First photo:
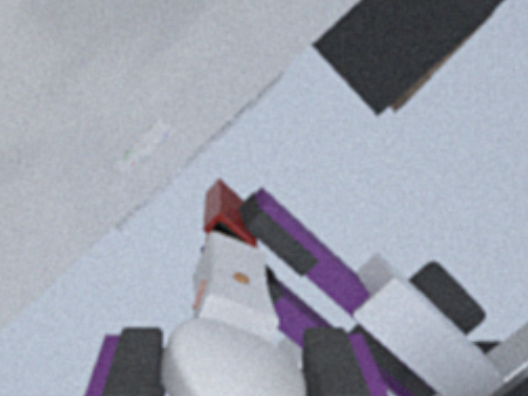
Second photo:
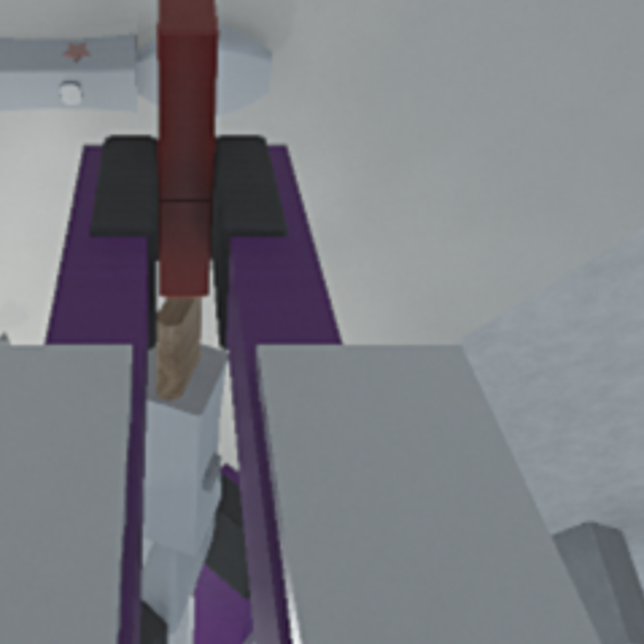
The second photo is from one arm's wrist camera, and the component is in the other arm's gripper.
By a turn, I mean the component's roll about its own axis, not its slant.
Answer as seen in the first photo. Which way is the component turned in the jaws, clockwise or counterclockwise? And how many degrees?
Clockwise, 21.9°

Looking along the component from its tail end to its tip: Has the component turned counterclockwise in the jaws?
No

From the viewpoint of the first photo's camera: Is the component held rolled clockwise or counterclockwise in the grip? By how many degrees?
Clockwise, 21.9°

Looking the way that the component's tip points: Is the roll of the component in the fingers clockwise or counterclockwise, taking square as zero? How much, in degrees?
Clockwise, 21.9°
